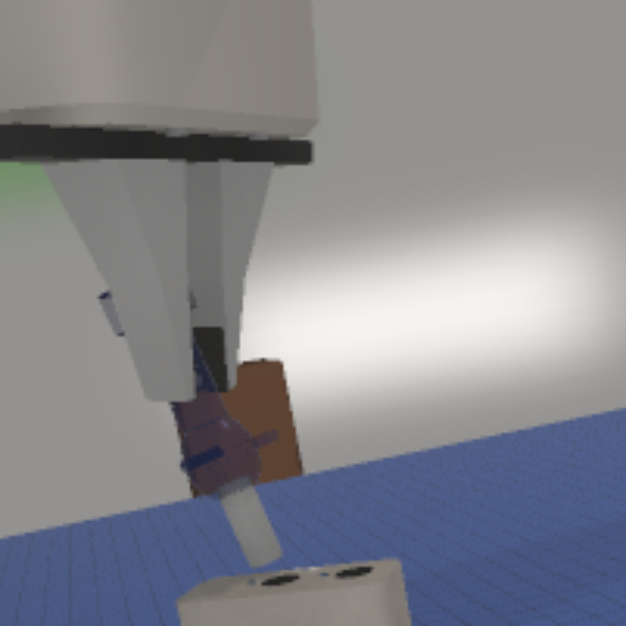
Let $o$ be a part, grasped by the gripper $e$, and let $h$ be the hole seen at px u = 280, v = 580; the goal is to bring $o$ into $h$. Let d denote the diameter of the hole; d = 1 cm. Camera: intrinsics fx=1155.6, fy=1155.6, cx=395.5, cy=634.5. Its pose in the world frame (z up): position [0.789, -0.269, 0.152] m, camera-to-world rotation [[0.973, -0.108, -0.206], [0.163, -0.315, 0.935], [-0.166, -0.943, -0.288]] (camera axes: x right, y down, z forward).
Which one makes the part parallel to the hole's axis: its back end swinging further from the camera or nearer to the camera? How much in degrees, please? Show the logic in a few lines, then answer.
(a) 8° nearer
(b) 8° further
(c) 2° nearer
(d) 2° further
If it were straight, the part would be seen about 78° from end-on
It's seen about 86° from end-on
Its back end leans 86 - 78 = 8° further from the camera, so its tip points nearer to the camera
Answer: a
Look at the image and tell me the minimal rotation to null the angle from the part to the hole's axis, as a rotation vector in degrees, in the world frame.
[3, 14, 0]
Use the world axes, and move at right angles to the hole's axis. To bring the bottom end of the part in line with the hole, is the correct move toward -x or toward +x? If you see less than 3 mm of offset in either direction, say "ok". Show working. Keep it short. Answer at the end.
Move to the right ≈ 2.2 mm, along [0.95, 0.31, 0.00]
Move further from the camera ≈ -12.3 mm, along [-0.31, 0.95, 0.00]
x: 2.2 × 0.95 + -12.3 × -0.31 = 5.9 mm
Answer: +x
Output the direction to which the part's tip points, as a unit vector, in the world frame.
[0.25, -0.05, -0.97]
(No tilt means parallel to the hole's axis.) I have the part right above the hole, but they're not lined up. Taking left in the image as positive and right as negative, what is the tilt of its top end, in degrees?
13°
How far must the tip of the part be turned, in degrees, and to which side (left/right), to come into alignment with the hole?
13 degrees, left
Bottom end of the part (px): (267, 562)
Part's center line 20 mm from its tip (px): (235, 491)
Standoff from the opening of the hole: 2.6 mm
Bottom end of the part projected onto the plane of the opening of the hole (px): (269, 571)
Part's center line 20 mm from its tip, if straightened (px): (252, 487)
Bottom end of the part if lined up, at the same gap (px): (278, 570)
